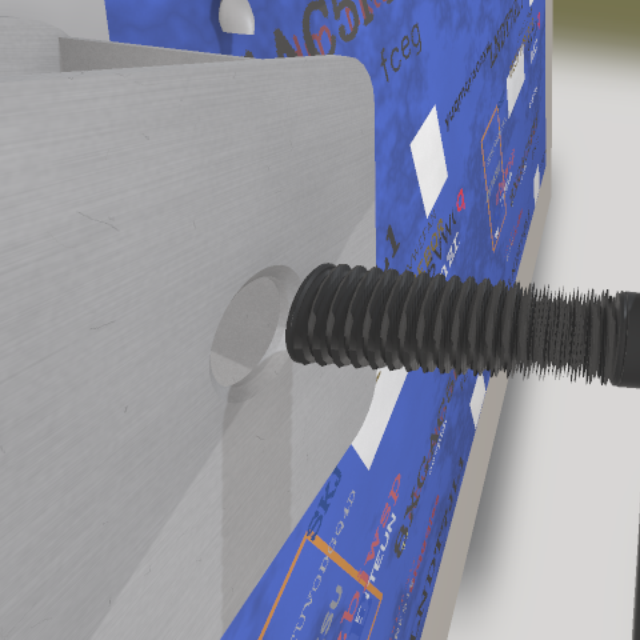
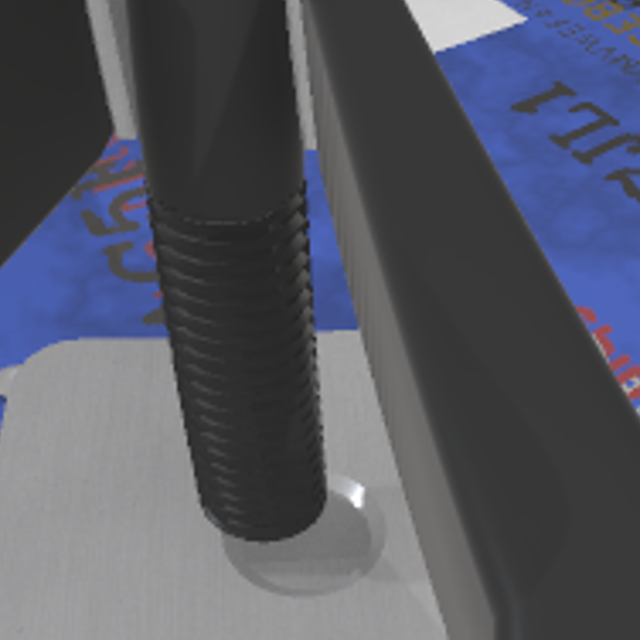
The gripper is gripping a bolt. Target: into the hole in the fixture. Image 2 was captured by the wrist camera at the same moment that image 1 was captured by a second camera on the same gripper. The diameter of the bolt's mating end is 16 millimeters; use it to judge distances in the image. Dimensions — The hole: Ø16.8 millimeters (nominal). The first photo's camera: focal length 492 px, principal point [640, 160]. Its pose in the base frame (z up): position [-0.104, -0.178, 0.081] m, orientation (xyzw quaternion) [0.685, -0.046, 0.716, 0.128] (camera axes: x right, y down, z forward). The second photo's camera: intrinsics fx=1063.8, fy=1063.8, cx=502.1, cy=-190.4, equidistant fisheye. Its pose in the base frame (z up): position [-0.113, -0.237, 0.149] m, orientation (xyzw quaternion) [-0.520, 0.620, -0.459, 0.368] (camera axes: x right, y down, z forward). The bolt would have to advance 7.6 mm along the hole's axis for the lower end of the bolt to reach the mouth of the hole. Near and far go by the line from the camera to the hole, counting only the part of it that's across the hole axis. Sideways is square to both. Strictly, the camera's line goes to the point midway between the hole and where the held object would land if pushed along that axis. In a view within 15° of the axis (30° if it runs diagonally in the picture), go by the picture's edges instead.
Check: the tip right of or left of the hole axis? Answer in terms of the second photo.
Left

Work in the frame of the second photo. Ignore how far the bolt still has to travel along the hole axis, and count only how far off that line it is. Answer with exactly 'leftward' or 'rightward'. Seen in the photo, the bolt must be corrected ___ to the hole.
rightward

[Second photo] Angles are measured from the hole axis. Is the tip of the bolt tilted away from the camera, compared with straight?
No

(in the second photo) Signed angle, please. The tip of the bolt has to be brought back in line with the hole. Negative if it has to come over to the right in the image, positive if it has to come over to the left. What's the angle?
-2°

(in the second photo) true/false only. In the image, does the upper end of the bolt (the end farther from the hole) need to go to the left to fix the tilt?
true
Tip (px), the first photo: [312, 311]
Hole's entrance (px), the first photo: [262, 330]
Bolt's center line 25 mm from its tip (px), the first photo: [472, 324]
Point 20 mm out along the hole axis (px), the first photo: [390, 341]
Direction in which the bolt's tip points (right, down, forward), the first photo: [-0.98, -0.13, -0.12]
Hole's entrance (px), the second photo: [303, 530]
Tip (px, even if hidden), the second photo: [264, 496]
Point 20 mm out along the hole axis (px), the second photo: [286, 438]
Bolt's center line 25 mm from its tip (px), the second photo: [244, 356]
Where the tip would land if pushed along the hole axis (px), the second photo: [271, 529]
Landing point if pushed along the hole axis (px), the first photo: [263, 306]

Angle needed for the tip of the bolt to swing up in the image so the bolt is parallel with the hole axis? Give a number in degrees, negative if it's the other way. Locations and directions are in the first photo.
0

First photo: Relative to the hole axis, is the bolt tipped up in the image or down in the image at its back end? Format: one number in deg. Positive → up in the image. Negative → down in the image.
0

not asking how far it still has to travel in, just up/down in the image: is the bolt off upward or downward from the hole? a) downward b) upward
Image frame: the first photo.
b

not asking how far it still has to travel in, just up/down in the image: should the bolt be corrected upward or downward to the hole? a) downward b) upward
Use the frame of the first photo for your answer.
a
